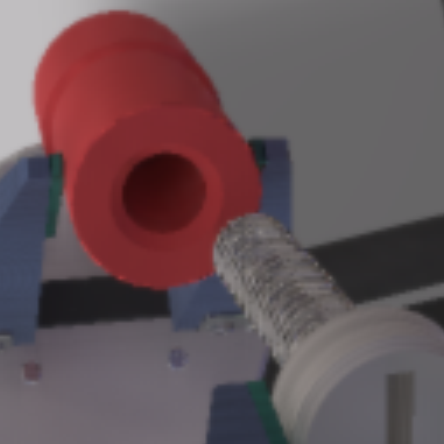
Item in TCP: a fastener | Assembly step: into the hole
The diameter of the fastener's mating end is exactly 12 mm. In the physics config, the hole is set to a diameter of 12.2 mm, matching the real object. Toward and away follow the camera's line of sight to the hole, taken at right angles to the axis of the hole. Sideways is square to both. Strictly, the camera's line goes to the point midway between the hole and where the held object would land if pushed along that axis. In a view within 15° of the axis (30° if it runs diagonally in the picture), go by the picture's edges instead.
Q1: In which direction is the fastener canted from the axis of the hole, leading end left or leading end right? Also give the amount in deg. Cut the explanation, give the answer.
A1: Left, 4°

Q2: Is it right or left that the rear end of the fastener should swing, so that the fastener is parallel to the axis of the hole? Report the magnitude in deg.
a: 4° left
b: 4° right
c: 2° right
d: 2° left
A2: a

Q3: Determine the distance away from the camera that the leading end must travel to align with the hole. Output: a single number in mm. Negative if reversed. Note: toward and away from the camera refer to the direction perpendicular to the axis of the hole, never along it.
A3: -12.9

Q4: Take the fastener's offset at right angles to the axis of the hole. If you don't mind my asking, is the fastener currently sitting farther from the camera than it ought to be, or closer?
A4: farther
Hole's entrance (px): [166, 198]
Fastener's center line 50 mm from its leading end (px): [390, 429]
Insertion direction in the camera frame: [-0.10, -0.22, 0.97]
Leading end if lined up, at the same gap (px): [167, 199]
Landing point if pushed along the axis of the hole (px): [250, 248]
